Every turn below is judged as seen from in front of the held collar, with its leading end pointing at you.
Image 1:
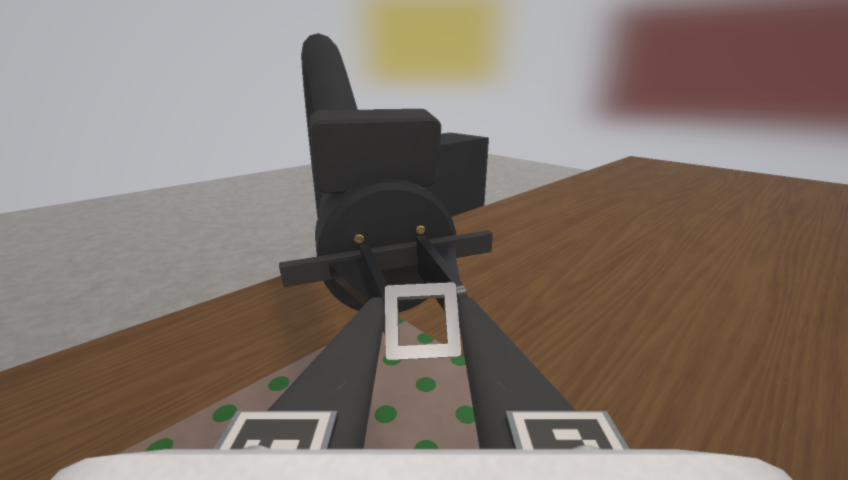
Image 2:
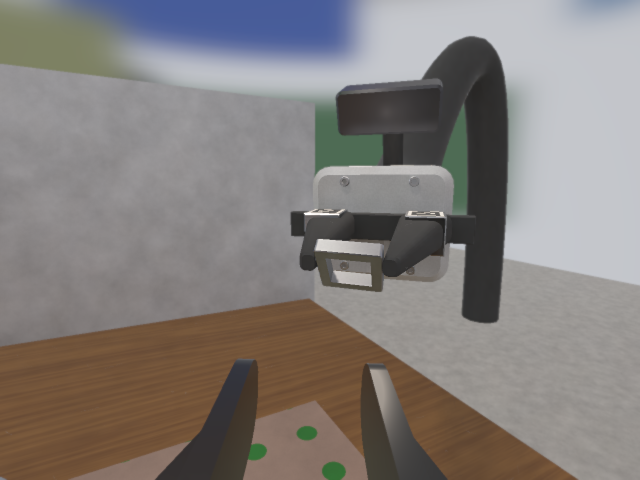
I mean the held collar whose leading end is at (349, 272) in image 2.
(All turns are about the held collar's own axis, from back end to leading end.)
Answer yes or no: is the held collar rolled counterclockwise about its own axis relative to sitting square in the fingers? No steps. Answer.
no
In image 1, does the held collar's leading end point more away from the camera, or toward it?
away
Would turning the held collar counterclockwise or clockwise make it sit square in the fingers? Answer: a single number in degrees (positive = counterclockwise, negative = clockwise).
+3
